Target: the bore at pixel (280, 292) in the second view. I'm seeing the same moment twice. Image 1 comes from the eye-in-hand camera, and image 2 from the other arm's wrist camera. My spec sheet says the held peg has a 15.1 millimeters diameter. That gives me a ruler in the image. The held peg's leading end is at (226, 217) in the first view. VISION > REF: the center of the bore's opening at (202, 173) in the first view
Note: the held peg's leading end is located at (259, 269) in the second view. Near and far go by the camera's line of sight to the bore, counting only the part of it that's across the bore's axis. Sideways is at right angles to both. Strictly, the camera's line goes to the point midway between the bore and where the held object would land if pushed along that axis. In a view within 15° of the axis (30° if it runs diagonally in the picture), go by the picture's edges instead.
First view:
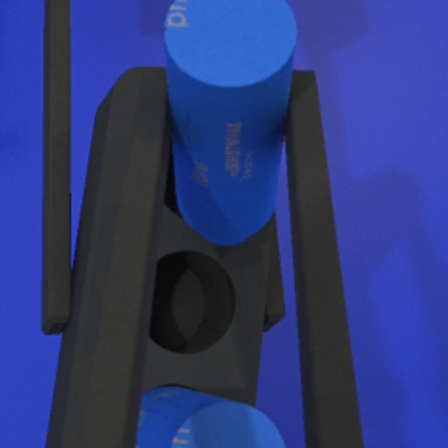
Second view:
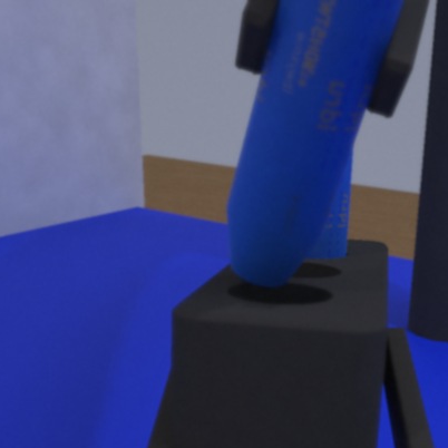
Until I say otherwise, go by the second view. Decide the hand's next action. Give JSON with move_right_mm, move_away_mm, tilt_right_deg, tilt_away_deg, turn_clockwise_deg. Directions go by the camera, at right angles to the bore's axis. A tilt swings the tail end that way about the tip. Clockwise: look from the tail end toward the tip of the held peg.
{"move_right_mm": 3.2, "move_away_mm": -7.2, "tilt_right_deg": -13, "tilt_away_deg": 18, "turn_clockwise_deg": 0}
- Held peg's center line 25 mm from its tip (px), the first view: (227, 145)
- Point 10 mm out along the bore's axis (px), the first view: (217, 164)
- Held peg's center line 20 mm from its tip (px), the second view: (295, 152)
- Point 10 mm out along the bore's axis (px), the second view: (283, 225)
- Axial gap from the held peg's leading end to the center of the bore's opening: 2.0 mm
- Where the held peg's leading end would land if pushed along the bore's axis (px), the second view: (259, 282)
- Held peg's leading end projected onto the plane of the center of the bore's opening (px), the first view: (222, 218)

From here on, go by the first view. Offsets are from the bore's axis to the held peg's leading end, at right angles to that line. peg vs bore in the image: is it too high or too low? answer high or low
low

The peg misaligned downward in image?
Yes
